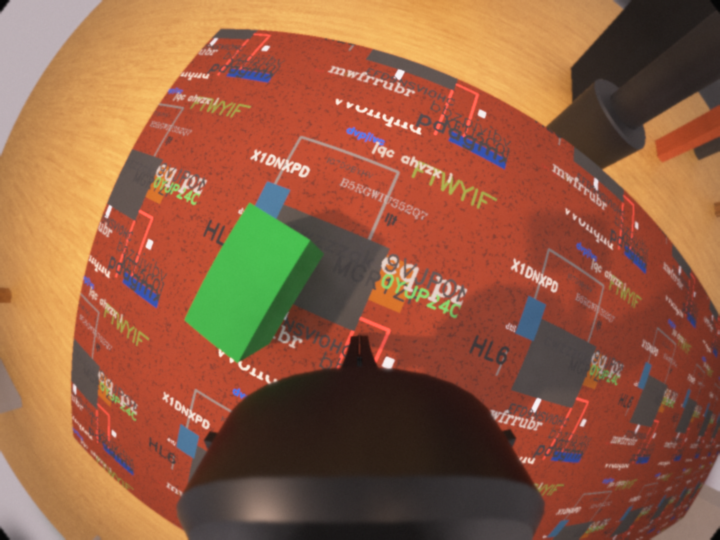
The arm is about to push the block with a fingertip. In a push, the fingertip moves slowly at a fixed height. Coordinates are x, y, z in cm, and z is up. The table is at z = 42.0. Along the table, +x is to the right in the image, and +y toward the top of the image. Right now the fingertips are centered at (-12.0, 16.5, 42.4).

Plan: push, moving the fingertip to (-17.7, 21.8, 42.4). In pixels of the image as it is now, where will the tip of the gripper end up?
(268, 251)

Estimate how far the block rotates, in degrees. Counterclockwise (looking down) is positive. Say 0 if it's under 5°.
30
